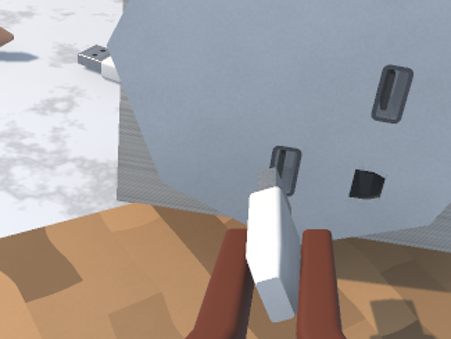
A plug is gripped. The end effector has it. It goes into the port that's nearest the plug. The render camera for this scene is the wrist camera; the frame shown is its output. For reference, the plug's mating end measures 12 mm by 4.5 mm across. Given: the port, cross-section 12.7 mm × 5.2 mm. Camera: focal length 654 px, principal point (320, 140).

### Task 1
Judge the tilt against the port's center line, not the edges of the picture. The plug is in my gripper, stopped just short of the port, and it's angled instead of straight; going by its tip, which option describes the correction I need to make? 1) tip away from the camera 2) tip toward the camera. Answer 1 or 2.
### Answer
2

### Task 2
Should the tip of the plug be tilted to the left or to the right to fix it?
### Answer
The tip should be tilted to the right.

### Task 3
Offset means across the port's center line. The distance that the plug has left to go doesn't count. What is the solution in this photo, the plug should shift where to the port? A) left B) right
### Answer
B

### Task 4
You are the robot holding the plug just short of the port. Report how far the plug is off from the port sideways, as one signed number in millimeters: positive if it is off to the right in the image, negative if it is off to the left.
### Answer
-1.6 mm

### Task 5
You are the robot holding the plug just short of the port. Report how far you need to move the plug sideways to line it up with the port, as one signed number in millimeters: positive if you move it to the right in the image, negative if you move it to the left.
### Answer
+1.6 mm

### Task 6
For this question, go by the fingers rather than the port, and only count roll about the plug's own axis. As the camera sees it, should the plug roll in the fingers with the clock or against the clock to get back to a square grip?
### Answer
with the clock

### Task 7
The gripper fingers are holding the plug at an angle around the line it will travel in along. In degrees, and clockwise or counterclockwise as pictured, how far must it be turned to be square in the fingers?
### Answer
16 degrees, clockwise

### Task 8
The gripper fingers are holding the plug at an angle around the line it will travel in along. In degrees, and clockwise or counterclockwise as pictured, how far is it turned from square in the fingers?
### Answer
16 degrees, counterclockwise

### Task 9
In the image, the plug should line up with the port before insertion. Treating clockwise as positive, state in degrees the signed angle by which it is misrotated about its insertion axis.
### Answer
-27°

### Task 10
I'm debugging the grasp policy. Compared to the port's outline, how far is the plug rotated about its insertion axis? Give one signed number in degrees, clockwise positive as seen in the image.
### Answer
-27°
